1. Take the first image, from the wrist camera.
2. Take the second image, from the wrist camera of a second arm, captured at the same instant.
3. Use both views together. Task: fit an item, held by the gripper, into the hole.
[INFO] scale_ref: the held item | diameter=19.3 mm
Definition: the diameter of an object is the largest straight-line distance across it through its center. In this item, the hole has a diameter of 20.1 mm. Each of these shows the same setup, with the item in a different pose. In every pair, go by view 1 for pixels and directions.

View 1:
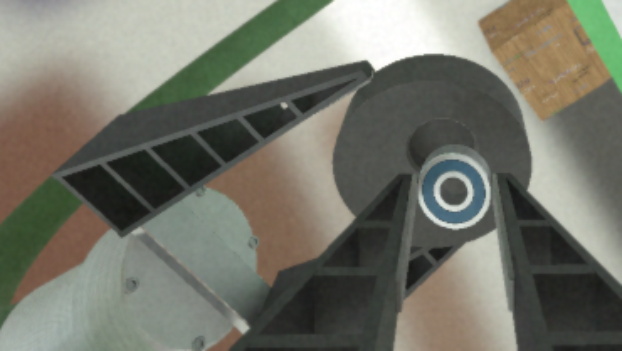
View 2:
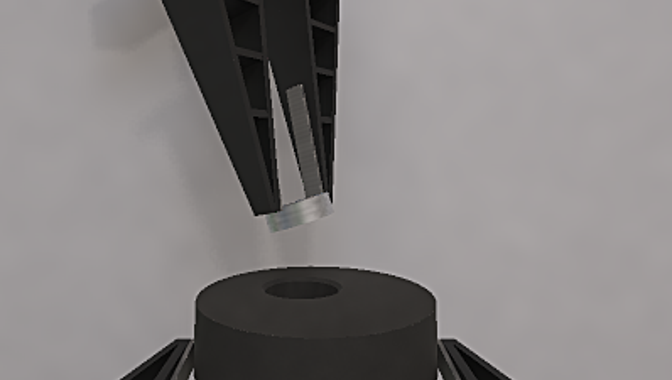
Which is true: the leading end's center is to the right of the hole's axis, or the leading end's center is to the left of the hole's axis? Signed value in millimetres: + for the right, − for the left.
4

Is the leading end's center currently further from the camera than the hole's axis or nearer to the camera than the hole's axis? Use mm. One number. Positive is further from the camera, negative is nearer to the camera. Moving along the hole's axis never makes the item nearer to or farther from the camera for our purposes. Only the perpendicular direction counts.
-3
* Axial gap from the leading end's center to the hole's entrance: 16 mm

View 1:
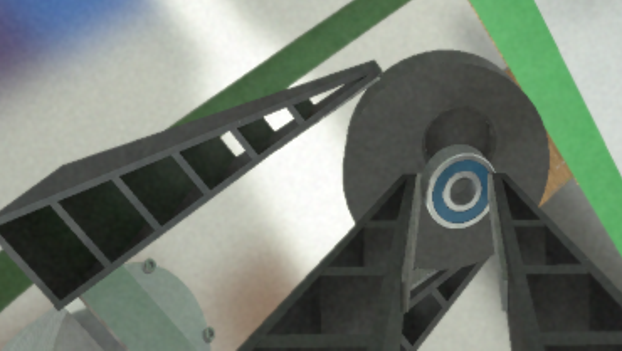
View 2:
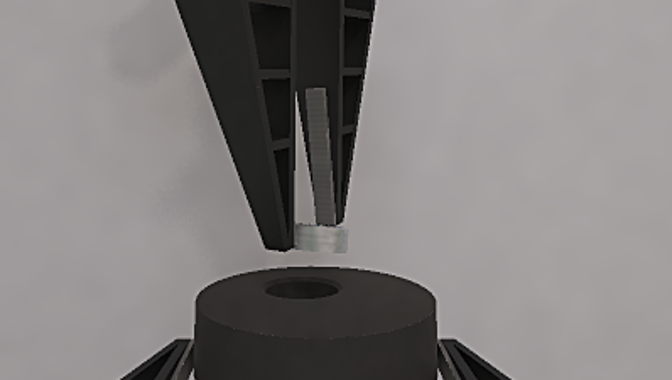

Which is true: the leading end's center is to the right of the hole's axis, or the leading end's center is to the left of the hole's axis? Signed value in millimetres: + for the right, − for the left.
-4

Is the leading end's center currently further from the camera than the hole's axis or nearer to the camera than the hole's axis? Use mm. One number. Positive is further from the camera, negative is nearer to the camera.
4
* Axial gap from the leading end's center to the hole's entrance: 11 mm

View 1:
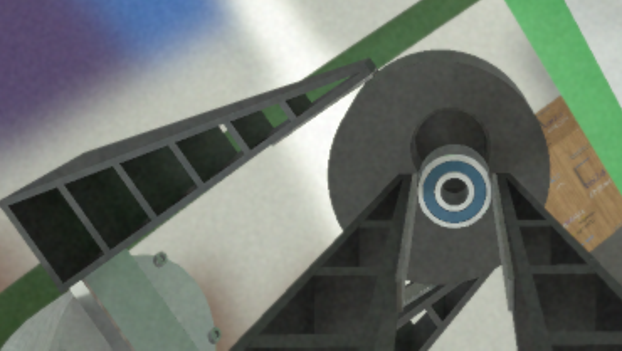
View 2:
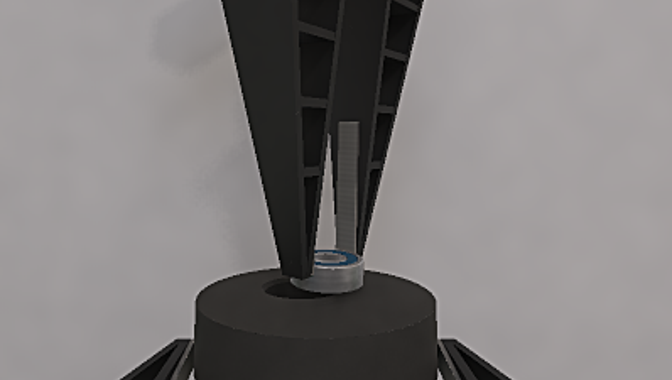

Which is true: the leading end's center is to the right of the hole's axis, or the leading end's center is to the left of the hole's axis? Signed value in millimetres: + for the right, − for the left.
0

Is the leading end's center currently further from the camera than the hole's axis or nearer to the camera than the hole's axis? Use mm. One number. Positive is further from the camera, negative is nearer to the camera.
8
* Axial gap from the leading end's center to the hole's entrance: 3 mm

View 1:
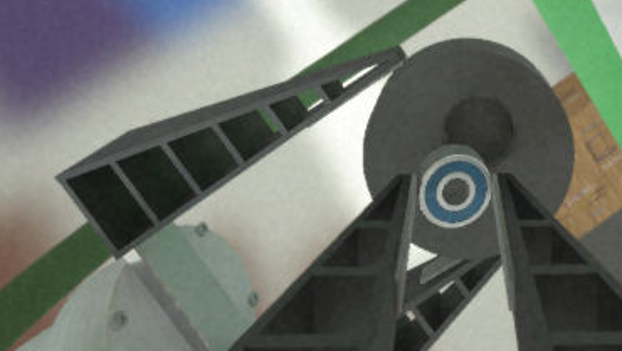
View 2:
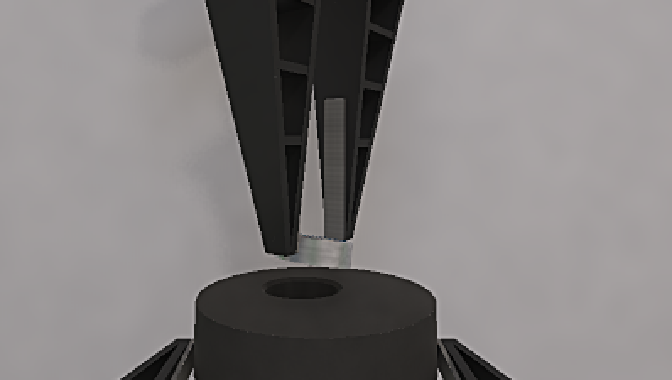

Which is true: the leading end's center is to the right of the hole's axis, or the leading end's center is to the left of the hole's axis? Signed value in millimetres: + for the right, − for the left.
-8

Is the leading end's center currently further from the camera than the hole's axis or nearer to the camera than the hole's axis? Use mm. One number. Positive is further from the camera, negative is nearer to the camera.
9
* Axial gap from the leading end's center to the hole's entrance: 9 mm
